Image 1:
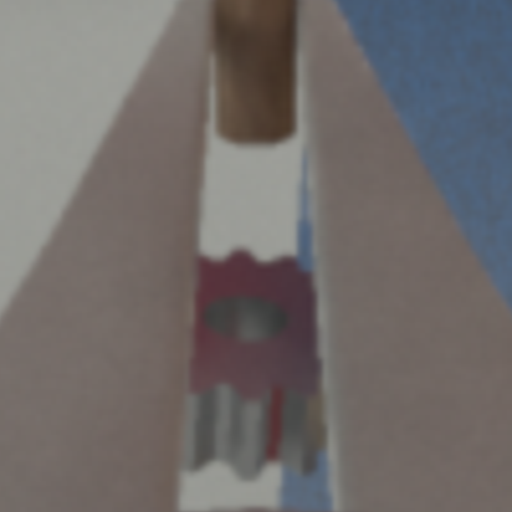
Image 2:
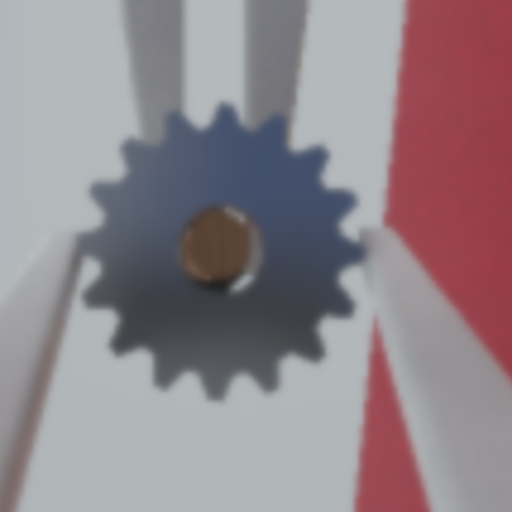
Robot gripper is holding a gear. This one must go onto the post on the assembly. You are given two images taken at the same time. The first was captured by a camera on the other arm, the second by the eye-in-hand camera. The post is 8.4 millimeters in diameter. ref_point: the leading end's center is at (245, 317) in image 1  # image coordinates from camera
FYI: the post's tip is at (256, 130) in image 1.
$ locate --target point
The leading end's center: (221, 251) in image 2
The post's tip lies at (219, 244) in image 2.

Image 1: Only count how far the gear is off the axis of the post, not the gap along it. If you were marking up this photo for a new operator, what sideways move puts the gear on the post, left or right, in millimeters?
Right, 1.1 mm
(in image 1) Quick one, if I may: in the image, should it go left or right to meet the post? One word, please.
right
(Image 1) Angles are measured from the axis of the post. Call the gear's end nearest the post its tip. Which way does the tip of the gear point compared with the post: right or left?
Right
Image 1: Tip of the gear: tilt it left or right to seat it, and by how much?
Left by 3°
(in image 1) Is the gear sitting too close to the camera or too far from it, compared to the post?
Too far
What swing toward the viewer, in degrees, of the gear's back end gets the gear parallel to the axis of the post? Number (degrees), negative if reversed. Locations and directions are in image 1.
-1
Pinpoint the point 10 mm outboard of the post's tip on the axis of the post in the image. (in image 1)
(256, 223)
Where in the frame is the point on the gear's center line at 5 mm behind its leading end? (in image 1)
(243, 362)
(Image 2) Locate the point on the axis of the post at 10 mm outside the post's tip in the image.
(224, 241)
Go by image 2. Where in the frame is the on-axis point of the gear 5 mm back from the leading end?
(221, 249)
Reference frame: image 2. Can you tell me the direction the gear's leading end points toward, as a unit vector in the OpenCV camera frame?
[-0.01, 0.23, 0.97]
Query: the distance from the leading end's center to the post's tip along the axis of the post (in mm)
21.1 mm
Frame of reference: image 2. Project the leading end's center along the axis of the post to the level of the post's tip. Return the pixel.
(211, 255)
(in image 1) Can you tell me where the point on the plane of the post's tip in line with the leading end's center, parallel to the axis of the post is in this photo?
(245, 124)
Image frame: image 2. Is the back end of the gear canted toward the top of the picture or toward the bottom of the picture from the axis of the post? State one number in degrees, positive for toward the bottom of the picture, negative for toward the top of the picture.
-1
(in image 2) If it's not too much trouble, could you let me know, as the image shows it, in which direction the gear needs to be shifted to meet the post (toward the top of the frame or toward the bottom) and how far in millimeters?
Toward the top of the frame, 1.4 mm
